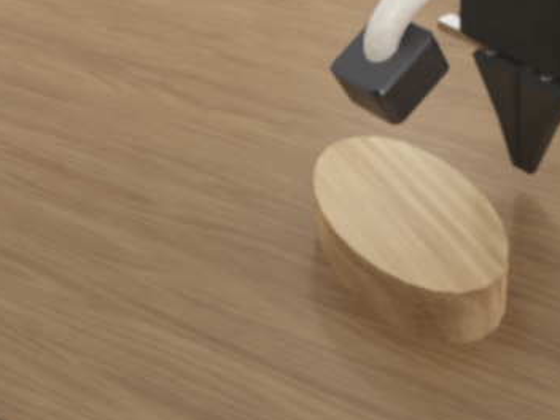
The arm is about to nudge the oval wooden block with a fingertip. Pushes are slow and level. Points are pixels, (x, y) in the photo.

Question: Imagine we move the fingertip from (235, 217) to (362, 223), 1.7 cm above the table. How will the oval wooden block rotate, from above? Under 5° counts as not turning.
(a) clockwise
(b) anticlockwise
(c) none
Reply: c
